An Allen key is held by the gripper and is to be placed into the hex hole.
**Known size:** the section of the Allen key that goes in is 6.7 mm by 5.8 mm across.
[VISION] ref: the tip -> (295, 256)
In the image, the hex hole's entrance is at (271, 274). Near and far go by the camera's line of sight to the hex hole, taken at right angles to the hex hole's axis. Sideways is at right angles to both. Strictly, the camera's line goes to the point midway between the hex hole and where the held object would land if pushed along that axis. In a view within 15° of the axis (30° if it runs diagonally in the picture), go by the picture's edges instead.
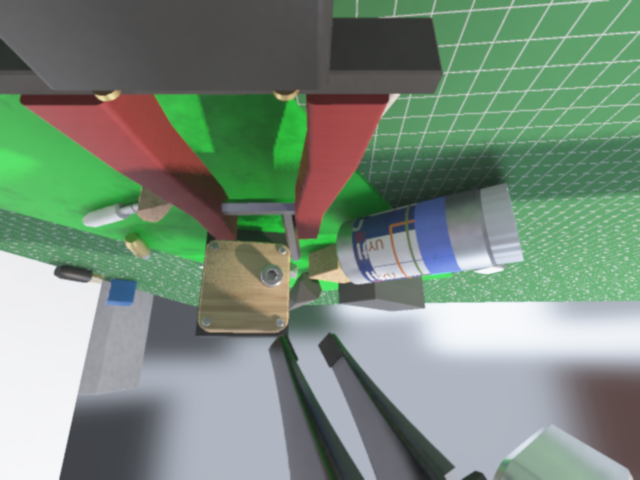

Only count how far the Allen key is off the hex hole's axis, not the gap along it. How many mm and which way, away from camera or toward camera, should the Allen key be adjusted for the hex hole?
16 mm toward the camera.
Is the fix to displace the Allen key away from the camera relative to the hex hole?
No
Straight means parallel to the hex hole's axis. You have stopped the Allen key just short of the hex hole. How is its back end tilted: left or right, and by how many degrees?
Left, 11°
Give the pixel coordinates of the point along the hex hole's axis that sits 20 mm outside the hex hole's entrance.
(274, 267)
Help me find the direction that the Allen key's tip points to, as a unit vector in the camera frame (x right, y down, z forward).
[-0.02, 0.33, 0.95]
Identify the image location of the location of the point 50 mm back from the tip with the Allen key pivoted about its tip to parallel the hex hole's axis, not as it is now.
(311, 230)
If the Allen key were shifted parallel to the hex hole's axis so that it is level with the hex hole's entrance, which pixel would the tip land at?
(294, 259)
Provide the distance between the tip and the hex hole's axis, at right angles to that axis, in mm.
18 mm
